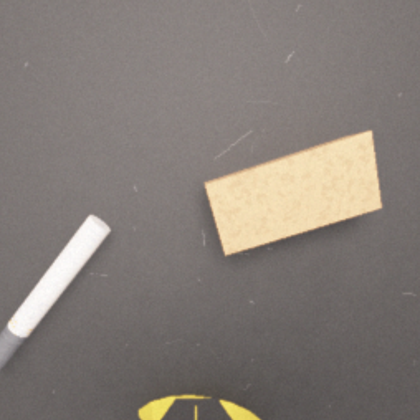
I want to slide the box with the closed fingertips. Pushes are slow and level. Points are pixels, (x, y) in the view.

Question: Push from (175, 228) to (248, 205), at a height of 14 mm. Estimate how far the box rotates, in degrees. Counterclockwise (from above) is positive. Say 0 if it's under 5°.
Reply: 0
